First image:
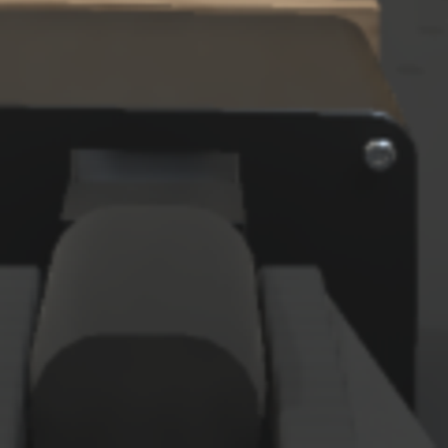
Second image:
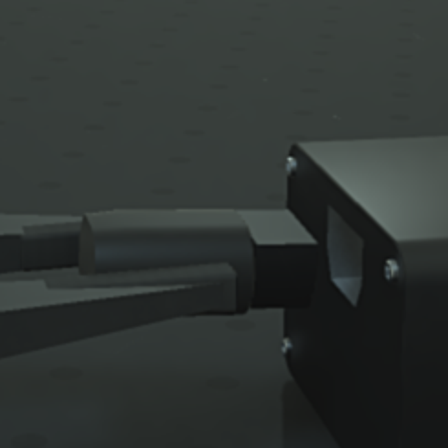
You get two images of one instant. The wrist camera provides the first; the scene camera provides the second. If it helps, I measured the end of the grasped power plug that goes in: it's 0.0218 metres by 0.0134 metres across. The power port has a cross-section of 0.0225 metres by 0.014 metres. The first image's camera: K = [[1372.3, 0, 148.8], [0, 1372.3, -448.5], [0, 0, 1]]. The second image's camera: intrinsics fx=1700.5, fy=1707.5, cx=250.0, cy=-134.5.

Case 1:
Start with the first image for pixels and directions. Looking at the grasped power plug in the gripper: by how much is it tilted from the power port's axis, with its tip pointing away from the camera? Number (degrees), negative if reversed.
2
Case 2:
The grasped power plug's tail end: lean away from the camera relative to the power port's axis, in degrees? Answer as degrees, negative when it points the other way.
-2
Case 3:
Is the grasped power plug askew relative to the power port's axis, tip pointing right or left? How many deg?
right, 1°
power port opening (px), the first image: [154, 203]
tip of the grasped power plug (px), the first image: [155, 234]
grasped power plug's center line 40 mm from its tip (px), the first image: [145, 410]
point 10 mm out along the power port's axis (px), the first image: [154, 239]
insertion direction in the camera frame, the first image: [0.01, 0.03, 1.00]
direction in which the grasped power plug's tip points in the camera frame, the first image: [0.03, 0.06, 1.00]
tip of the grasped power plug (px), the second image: [301, 260]
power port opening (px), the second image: [344, 257]
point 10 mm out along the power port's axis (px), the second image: [294, 260]
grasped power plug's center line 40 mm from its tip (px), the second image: [94, 263]
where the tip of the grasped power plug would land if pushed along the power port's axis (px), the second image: [344, 257]
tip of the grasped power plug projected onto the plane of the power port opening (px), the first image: [155, 204]
